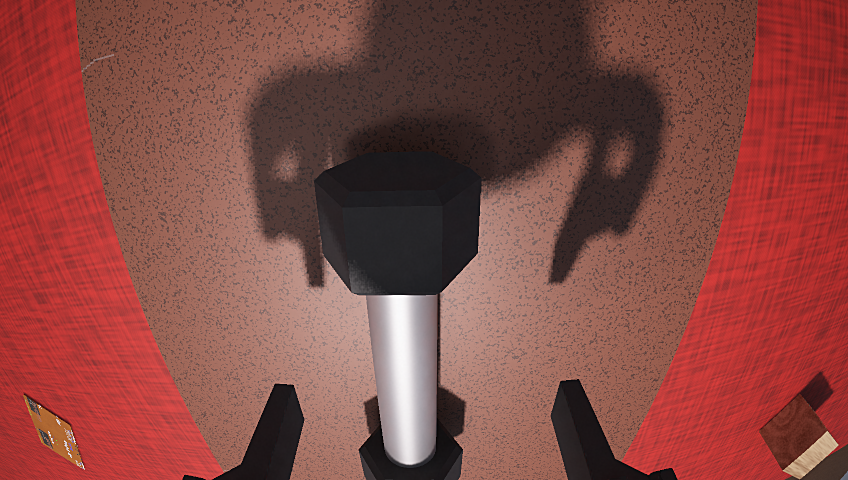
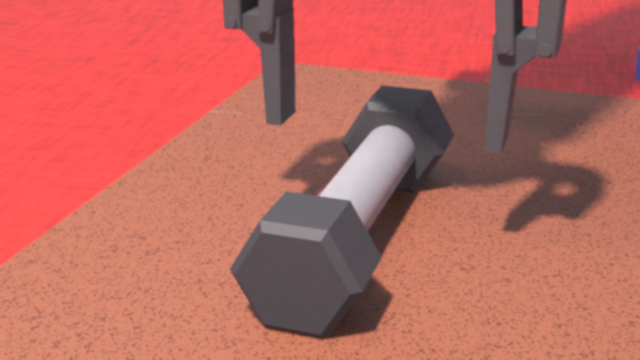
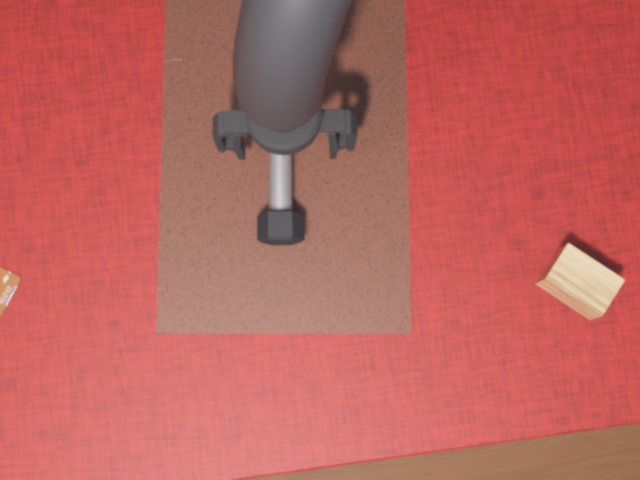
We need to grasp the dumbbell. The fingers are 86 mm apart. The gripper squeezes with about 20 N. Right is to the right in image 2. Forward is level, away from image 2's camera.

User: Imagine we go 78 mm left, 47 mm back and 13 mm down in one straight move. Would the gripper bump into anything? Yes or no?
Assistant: Yes
